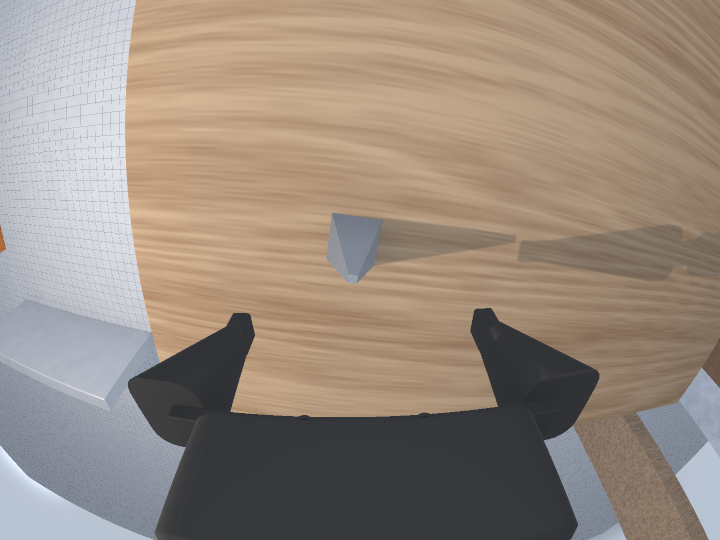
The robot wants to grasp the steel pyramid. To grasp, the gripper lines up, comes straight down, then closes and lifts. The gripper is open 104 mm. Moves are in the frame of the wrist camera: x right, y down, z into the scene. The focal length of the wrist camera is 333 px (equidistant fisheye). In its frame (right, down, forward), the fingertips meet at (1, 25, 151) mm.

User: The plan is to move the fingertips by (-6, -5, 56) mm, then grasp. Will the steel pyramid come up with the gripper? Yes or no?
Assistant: No

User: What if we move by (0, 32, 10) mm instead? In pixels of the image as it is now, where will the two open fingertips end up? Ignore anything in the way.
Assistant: (262, 381) and (462, 377)

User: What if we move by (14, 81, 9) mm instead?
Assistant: (293, 462) and (478, 455)
